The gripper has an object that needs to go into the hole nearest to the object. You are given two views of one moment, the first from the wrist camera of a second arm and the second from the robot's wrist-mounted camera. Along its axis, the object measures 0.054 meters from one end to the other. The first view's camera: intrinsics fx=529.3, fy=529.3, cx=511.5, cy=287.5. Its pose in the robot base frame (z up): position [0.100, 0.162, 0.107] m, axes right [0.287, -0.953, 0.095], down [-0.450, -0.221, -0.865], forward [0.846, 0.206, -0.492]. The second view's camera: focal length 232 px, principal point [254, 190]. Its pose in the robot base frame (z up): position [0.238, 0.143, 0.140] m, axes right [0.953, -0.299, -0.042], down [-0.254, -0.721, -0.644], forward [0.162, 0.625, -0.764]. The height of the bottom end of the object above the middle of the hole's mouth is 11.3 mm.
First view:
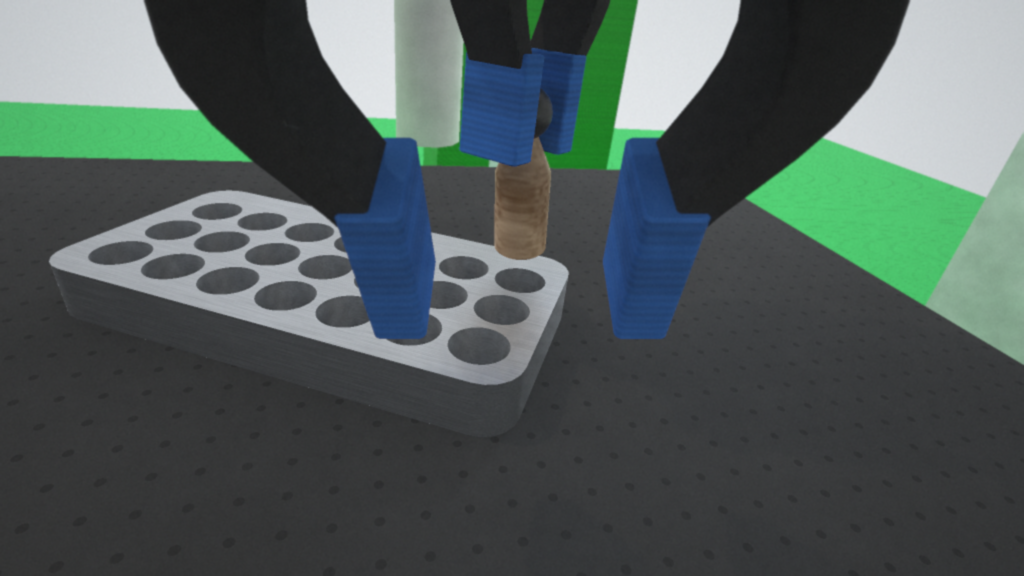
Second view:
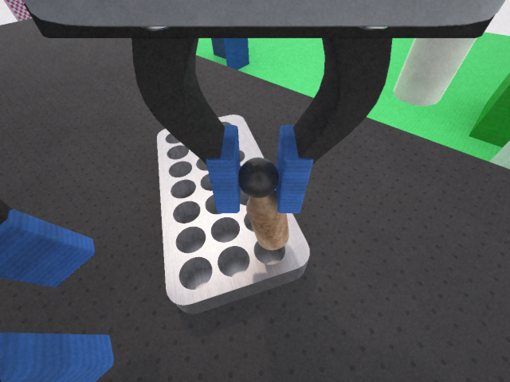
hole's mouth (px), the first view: [520, 280]
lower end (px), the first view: [519, 246]
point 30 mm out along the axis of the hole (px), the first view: [529, 198]
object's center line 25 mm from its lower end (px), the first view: [522, 179]
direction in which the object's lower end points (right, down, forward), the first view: [-0.03, 0.80, 0.60]
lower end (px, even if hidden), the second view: [272, 235]
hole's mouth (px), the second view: [269, 249]
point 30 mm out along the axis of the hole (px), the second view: [269, 220]
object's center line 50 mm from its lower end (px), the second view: [256, 171]
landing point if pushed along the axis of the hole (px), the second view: [272, 245]
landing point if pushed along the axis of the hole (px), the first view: [516, 275]

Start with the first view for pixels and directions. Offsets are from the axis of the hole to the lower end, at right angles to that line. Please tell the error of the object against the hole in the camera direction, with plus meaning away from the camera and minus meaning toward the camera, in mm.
+3 mm

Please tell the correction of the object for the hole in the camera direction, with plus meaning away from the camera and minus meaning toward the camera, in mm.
-3 mm

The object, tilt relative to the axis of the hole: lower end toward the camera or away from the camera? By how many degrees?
away, 7°

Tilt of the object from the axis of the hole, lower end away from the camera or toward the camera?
away

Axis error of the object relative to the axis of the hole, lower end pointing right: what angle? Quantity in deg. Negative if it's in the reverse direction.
3

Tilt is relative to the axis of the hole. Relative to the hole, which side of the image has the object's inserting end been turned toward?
Right
